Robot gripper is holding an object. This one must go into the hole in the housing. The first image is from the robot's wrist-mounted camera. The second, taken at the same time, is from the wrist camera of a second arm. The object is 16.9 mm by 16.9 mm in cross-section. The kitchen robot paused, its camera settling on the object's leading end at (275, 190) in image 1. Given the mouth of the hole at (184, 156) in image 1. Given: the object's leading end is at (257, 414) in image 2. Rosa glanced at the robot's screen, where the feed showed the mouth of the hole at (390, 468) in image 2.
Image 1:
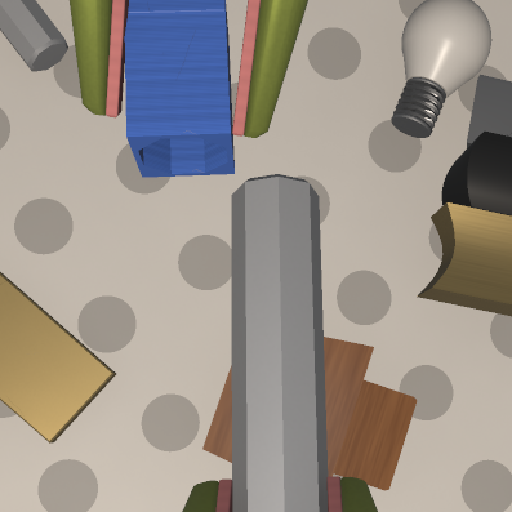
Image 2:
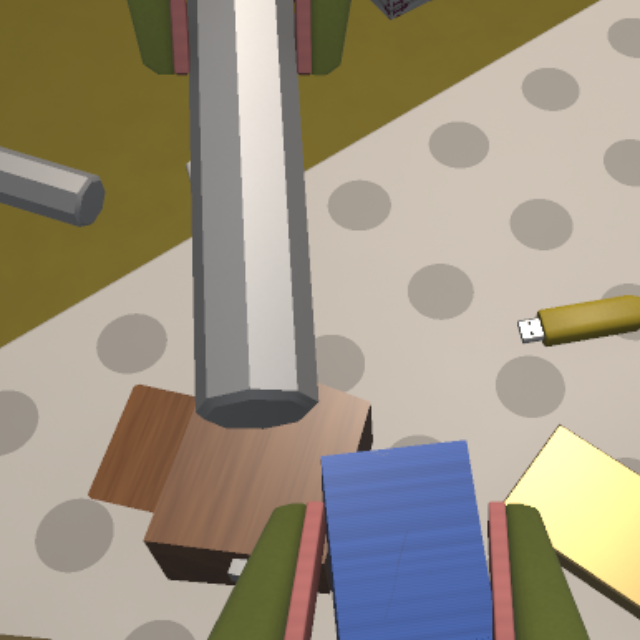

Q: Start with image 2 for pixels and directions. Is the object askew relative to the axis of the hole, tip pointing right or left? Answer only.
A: Left

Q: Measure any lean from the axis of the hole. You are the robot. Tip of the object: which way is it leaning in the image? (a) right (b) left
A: b

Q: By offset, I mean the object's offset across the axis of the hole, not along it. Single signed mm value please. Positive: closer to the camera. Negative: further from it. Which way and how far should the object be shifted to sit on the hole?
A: -3.6

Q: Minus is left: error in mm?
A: -18.8 mm

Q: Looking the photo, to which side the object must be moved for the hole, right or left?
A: Right

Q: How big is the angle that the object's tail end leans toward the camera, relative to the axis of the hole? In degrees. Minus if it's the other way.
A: 3

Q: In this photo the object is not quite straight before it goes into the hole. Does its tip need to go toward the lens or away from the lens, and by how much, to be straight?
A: Toward the lens, 3°
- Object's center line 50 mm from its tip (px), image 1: (279, 429)
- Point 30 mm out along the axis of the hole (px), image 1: (188, 292)
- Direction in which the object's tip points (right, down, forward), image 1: [-0.03, -0.97, 0.25]
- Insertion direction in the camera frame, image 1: [-0.06, -0.98, 0.20]
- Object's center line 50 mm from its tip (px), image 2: (245, 126)
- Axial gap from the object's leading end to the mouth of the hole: 9.7 mm
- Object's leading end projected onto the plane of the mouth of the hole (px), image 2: (262, 477)
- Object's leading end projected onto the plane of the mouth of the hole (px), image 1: (272, 147)
